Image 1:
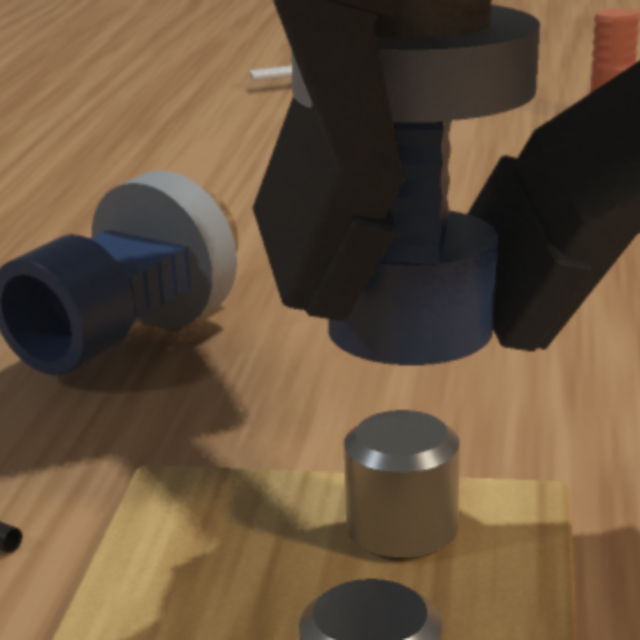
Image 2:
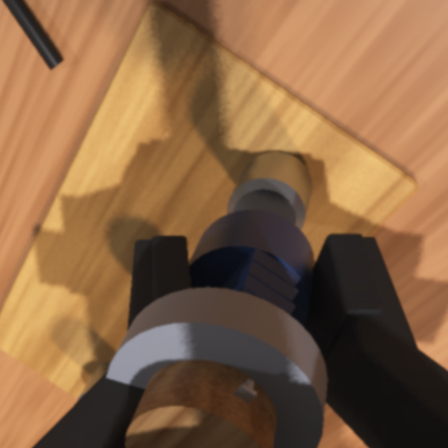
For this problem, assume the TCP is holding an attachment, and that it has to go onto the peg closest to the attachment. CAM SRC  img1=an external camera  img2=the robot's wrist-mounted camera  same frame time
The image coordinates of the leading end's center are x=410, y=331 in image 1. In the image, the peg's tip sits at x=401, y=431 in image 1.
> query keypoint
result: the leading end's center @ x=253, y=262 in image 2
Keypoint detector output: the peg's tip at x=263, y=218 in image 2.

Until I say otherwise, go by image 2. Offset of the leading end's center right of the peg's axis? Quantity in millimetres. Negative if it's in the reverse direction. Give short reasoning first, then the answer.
Leading end at x=253, y=262, peg at x=263, y=218
Gap along the axis ≈ 18.9 mm
Pushed straight on, it lands at x=267, y=223
Its miss has a component of 5.1 px right
Scale that way ≈ 4.09 px/mm
Offset = 5.1 / 4.09 = 1.2 mm
Answer: 1.2
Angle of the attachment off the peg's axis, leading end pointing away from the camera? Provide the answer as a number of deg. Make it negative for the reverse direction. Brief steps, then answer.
If it were straight, the attachment would be seen about 32° from end-on
It's seen about 31° from end-on
Its tail end leans 32 - 31 = 1° closer to the camera, so its leading end points farther from the camera
Answer: 1
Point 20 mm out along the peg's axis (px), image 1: x=400, y=323
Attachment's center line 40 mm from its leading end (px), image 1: x=413, y=80
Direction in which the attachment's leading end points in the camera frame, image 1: [0.02, 0.88, 0.47]
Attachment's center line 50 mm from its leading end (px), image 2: x=206, y=419
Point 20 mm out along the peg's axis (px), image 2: x=248, y=259
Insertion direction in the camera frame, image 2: [0.34, -0.58, 0.74]
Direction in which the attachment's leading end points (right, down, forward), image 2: [0.32, -0.57, 0.76]
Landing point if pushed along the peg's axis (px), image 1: x=410, y=434
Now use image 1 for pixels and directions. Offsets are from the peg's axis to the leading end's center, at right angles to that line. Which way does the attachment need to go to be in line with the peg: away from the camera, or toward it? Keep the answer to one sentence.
It needs to go away from the camera.
